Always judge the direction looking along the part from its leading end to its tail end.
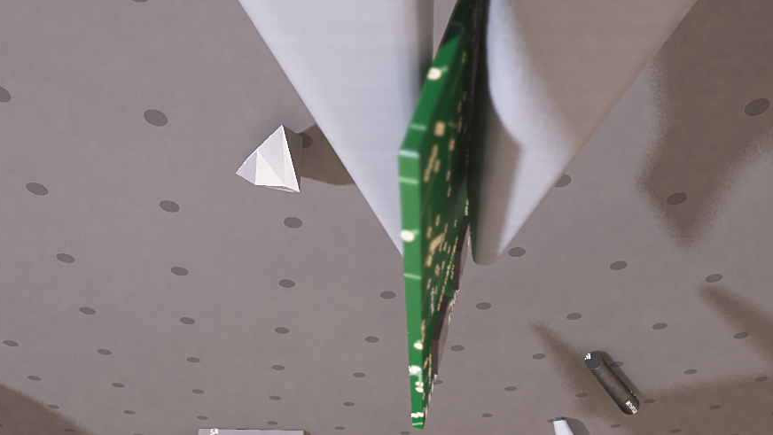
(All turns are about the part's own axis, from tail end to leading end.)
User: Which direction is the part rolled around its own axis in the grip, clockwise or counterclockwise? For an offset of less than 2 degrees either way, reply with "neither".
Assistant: counterclockwise

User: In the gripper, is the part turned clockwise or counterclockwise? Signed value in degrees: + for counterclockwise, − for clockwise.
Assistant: +14
